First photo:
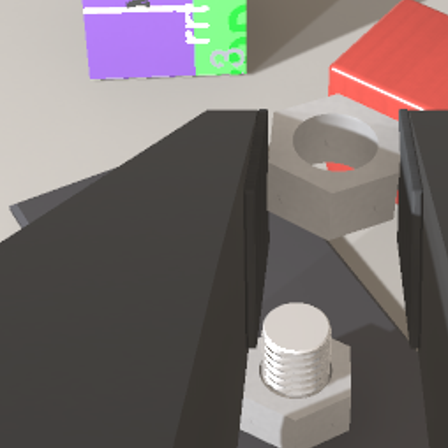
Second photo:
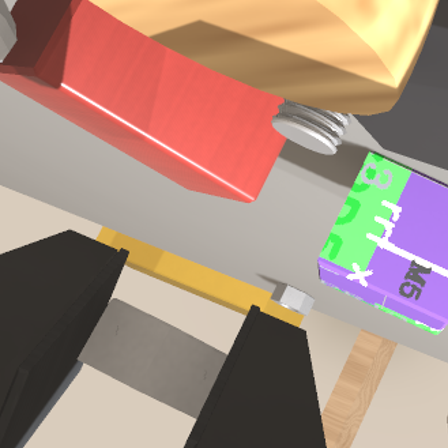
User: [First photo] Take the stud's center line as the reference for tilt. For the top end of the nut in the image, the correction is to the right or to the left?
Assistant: left
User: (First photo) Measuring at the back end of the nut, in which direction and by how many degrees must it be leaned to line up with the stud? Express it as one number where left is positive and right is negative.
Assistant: +2°
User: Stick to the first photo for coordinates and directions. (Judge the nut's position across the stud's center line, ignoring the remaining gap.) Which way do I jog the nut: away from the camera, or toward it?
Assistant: away
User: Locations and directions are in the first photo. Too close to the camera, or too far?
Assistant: Too close.
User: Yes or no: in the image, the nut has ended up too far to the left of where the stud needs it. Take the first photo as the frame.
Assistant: No
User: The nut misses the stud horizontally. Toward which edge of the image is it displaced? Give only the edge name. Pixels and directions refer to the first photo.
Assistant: right
